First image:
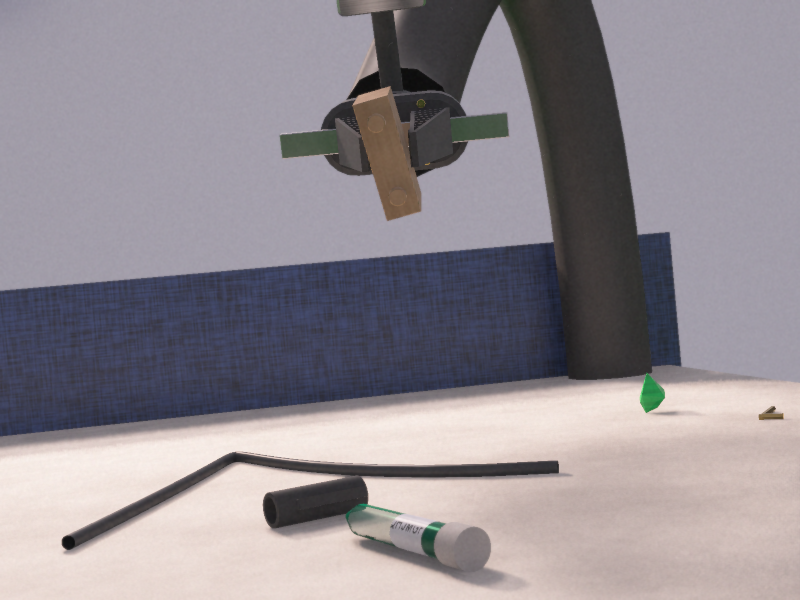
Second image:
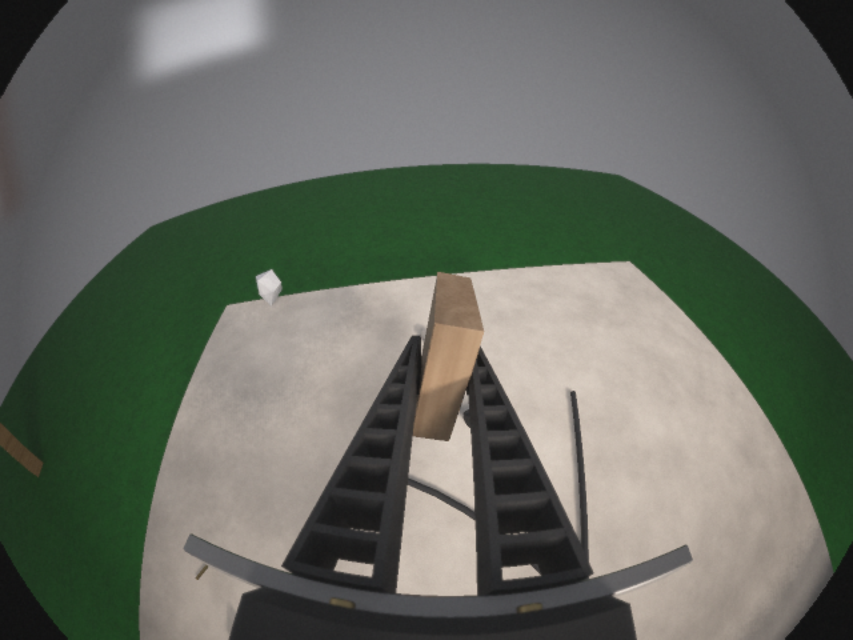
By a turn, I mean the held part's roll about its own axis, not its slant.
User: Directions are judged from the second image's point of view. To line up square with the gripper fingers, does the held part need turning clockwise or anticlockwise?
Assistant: Anticlockwise

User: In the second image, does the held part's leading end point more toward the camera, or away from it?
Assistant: Away

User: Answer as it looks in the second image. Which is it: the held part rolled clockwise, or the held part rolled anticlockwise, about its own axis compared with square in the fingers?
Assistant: Clockwise

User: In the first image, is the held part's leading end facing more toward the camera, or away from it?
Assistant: Toward
